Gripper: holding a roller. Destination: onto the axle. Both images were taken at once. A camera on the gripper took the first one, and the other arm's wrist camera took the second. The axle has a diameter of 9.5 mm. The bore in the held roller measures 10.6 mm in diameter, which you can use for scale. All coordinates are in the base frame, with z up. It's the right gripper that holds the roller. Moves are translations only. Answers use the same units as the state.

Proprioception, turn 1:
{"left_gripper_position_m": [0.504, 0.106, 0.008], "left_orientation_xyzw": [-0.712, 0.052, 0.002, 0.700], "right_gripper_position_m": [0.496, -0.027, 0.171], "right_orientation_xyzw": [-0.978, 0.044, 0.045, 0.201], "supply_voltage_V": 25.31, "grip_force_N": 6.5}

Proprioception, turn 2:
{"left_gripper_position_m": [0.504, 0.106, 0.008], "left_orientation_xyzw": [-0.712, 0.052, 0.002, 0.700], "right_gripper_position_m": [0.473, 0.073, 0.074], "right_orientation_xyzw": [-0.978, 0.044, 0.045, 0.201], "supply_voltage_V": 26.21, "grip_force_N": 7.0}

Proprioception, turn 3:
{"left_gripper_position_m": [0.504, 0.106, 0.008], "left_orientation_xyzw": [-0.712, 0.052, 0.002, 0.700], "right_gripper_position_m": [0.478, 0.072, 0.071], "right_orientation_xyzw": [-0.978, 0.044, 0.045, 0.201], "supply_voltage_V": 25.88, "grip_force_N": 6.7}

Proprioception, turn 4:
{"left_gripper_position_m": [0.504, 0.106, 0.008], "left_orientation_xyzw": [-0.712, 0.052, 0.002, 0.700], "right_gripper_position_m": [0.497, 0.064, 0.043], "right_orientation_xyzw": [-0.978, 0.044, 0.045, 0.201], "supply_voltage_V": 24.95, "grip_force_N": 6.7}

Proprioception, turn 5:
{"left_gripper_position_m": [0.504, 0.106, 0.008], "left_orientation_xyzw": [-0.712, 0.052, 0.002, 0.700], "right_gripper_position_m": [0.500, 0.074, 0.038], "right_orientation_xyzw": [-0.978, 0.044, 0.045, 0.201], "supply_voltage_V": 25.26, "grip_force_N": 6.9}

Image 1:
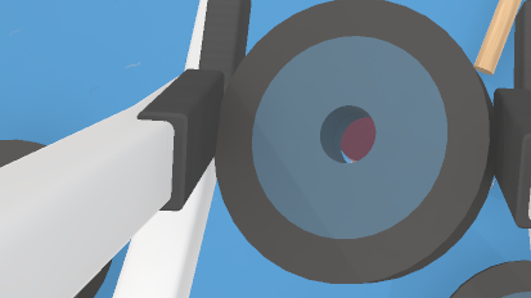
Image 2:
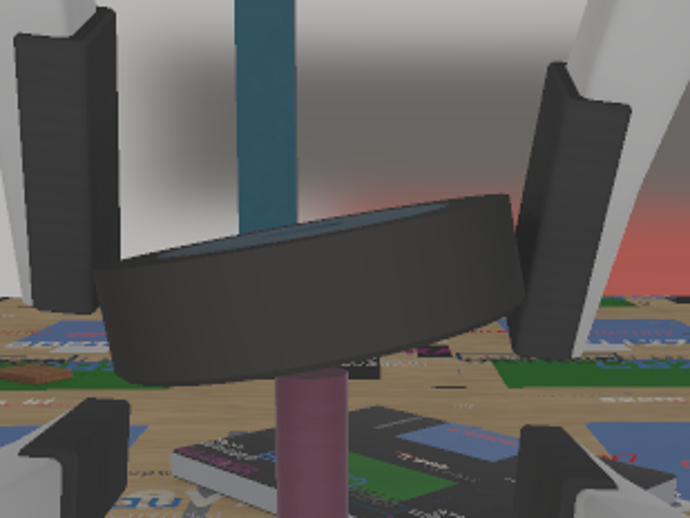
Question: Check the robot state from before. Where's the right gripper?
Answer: [0.500, 0.074, 0.038]
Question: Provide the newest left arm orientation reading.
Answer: [-0.712, 0.052, 0.002, 0.700]
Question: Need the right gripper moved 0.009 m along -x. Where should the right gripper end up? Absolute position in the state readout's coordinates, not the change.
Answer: [0.491, 0.074, 0.038]
